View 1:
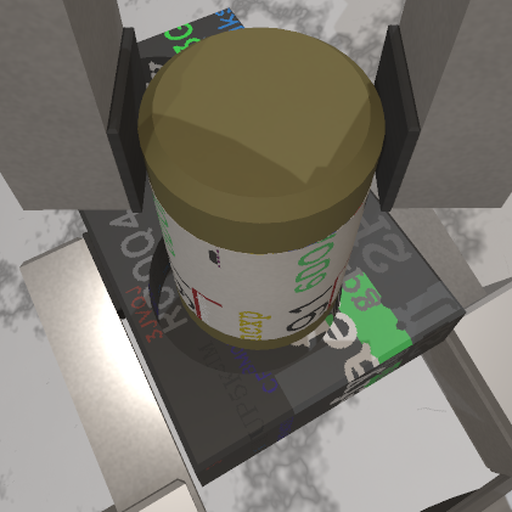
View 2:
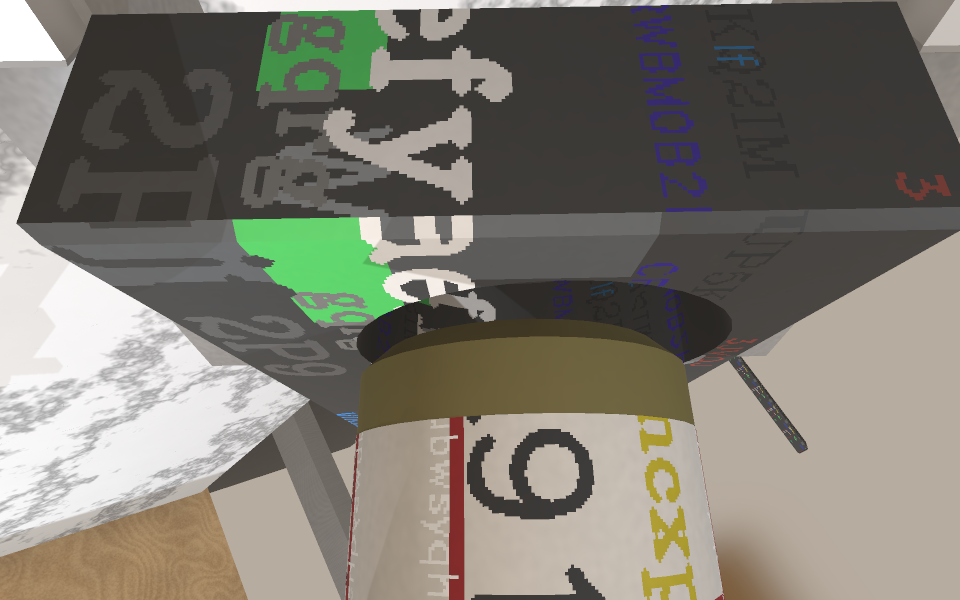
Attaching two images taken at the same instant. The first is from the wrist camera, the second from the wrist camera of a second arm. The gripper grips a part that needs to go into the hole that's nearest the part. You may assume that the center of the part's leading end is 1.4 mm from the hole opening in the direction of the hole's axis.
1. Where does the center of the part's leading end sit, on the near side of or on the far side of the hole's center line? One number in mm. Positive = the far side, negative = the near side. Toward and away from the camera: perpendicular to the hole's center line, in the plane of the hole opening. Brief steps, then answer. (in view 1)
View 1: leading end at [257, 271], hole at [245, 274]
View 2: leading end at [518, 362], hole at [538, 351]
Let g be the gap along the axis, d the offset away from view 1's camera, and s the offset to the right in view 1
s ≈ 2.3 mm
In view 1 it looks 0.6 mm out along the axis: 0.4 g + 0.92 d - 0.02 s = 0.6
In view 2 it looks 1.0 mm out along the axis: 0.96 g + 0.22 d - 0.15 s = 1.0
Solving: g = 1.4 mm, d = 0.1 mm
Answer: 0.1
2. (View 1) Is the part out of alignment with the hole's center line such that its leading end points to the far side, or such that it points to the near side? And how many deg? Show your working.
Leading end at [257, 271]
30 mm back along its center line: [259, 184]
If it were straight, that would be at [259, 184]
The difference has a component of 0.0 px to the far side
At about 5.98 px/mm, that's 0.0 / 5.98 = 0.0 mm
Its back end leans asin(0.0 / 30) = 0° that way
Answer: 0 deg
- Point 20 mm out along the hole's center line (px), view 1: [244, 222]
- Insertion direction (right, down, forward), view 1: [0.01, 0.58, 0.82]
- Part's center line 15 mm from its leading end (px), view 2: [526, 531]
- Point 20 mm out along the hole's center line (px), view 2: [551, 576]
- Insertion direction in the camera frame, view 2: [-0.02, -0.93, 0.36]
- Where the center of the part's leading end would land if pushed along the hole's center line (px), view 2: [517, 348]
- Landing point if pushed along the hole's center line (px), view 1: [257, 274]
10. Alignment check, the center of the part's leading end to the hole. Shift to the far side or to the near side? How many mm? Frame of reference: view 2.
1.2 mm to the far side
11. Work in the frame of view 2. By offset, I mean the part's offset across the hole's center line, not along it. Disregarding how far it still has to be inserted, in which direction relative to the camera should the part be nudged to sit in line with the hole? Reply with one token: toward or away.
away
